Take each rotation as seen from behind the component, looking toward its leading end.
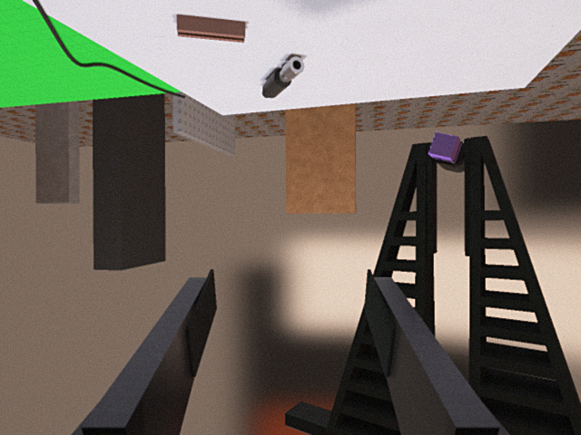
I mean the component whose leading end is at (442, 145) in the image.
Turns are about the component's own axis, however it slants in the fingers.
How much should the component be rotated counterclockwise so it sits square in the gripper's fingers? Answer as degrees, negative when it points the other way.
-19
